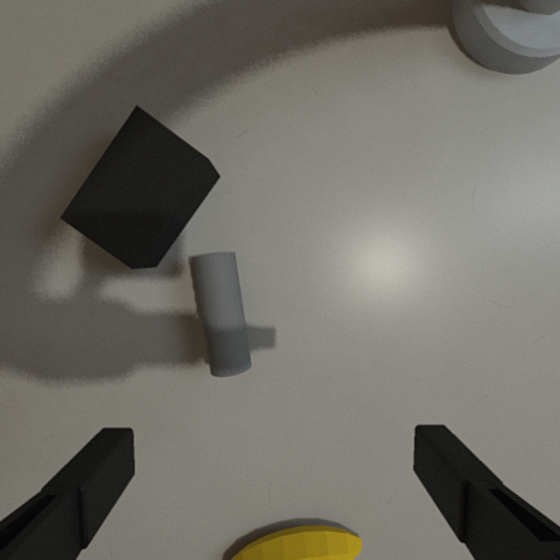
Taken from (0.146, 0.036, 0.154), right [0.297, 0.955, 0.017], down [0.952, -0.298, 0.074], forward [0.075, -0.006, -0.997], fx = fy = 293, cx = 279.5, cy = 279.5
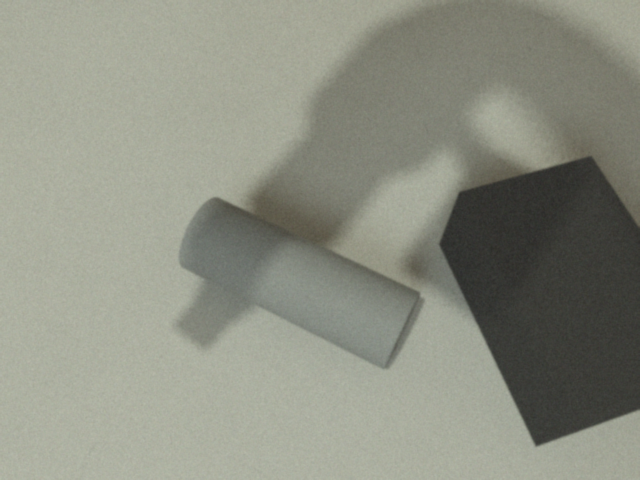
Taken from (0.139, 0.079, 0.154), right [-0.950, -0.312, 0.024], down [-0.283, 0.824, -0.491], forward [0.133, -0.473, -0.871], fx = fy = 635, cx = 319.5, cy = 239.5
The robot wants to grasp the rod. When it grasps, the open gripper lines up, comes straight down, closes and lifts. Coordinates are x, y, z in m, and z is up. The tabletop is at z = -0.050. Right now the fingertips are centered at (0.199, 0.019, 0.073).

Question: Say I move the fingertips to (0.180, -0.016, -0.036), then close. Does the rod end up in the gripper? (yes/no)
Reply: yes
